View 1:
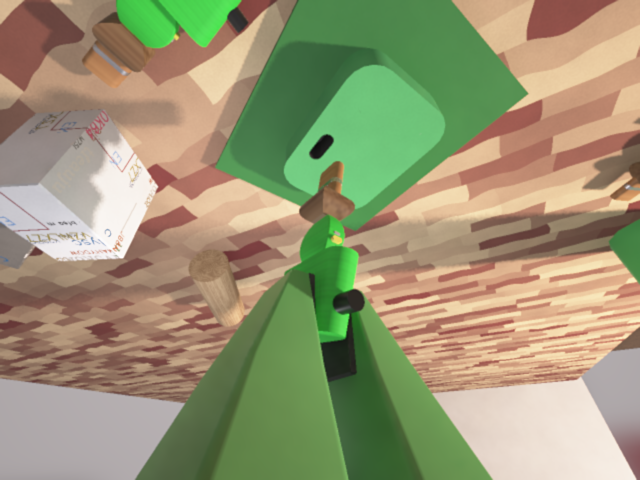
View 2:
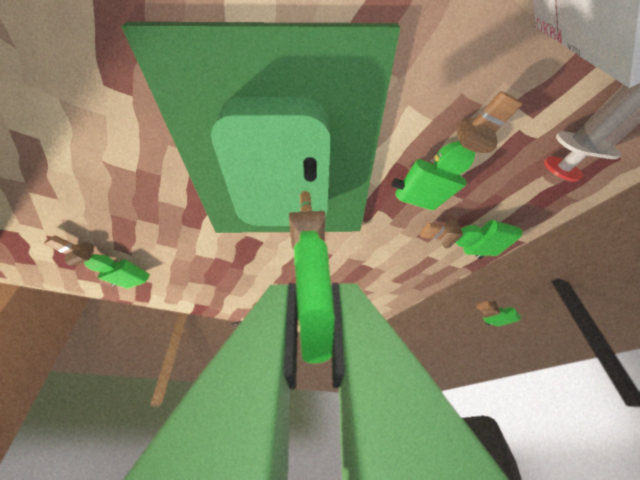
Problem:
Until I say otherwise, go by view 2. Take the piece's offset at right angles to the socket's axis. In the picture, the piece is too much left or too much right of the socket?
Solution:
Too much left
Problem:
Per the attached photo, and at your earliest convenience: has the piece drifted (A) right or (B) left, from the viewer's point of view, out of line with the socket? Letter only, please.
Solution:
B
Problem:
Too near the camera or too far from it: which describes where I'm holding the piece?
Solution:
Too far from it.
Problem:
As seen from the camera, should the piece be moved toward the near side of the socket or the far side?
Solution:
near
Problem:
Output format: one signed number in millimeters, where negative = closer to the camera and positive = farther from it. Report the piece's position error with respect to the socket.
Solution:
4
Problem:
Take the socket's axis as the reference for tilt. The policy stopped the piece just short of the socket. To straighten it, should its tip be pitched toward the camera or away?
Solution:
Its tip should be pitched toward the camera.
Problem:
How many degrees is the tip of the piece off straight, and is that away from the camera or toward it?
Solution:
10°, away from the camera
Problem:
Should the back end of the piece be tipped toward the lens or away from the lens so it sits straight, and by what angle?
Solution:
Away from the lens, 10°
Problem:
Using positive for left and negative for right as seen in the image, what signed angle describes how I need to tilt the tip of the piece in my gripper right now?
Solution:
-3°
